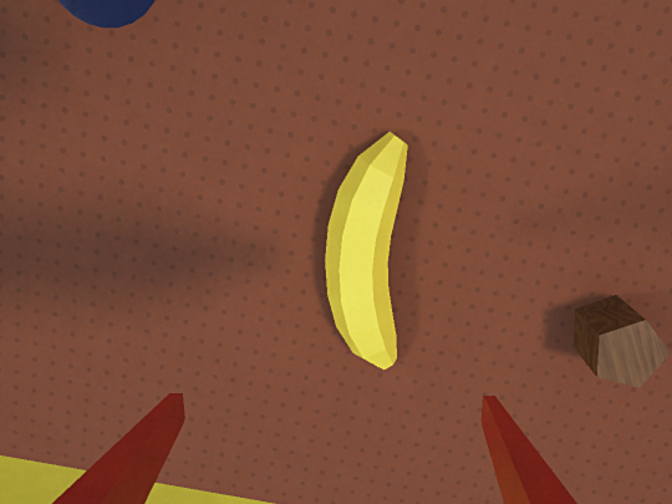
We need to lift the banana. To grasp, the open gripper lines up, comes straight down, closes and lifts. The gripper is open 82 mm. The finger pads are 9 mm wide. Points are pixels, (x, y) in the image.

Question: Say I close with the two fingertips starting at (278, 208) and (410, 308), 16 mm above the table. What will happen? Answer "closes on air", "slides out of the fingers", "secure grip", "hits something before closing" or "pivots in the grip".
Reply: slides out of the fingers
